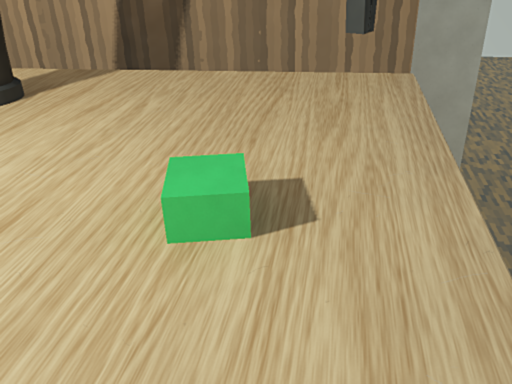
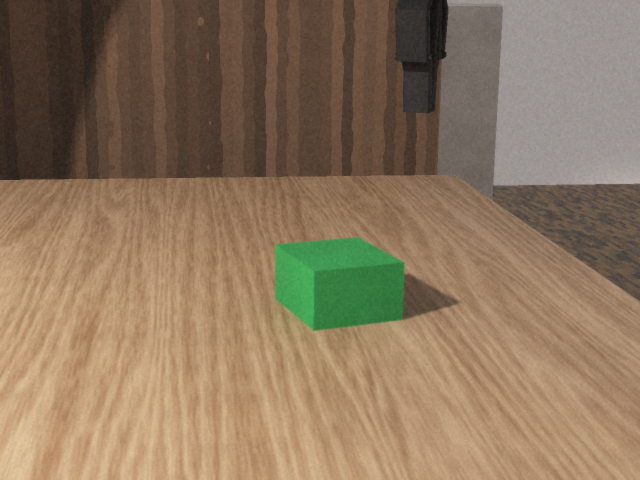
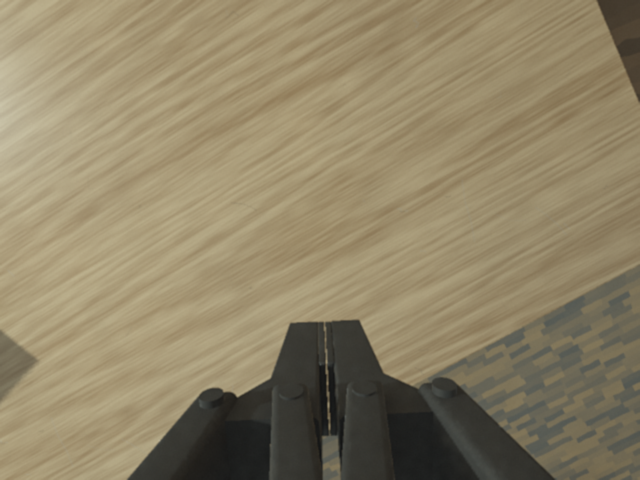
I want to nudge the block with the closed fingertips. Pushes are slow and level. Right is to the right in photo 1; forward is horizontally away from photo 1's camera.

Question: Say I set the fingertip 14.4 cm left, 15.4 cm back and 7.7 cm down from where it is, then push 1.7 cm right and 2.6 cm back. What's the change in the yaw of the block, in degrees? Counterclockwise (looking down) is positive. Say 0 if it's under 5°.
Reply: -10
